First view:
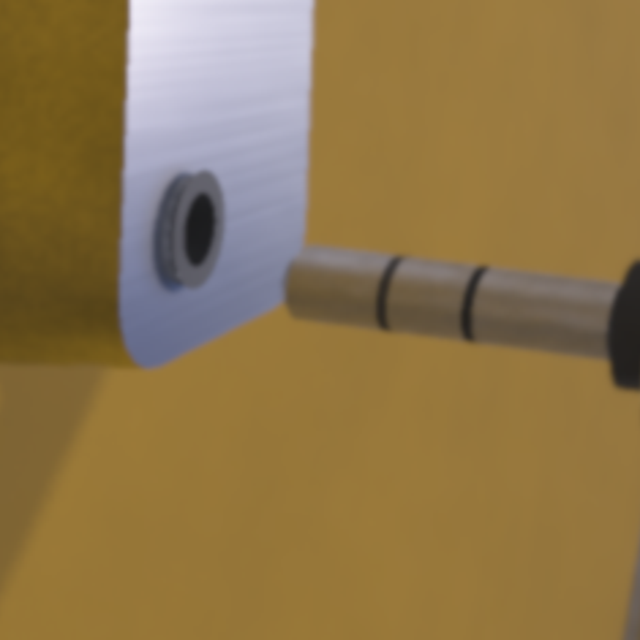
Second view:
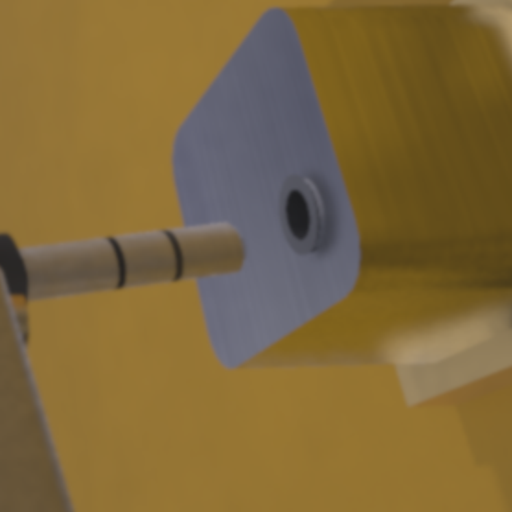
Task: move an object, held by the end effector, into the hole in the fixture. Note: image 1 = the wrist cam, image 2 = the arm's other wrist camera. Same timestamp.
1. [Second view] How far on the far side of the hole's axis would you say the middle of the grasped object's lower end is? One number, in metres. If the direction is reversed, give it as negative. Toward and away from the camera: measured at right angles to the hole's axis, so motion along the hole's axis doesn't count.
-0.0049
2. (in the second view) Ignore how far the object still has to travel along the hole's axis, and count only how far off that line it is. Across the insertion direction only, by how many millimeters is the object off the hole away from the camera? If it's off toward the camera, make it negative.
-4.9 mm
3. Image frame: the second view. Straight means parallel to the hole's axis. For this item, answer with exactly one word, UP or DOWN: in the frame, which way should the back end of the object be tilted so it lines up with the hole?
UP
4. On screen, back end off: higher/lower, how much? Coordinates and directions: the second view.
Lower, 5°
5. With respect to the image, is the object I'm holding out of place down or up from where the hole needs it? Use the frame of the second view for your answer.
down
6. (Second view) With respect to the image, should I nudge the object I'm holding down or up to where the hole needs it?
up
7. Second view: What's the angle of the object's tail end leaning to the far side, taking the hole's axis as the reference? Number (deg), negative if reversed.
-6
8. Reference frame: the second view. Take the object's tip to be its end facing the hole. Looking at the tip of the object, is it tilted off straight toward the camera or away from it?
Away
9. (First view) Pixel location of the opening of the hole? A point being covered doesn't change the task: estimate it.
[199, 229]
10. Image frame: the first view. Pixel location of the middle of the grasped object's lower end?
[294, 280]
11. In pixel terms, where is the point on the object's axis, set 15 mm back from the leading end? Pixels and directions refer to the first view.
[458, 301]
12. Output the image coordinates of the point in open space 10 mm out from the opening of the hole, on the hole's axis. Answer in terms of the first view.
[309, 231]
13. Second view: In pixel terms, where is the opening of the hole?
[298, 214]
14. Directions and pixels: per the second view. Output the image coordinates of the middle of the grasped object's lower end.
[236, 246]
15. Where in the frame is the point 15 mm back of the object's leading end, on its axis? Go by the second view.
[126, 261]
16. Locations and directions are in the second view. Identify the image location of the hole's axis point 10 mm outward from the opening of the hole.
[223, 216]
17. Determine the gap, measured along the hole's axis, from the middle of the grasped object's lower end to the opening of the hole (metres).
0.0108
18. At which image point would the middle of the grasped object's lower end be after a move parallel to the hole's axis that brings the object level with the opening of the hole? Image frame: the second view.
[319, 244]
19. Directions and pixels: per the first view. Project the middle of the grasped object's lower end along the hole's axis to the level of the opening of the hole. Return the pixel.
[171, 277]
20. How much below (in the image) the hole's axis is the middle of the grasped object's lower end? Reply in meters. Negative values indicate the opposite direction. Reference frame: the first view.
0.0043
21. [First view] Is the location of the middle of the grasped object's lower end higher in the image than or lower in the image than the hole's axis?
lower
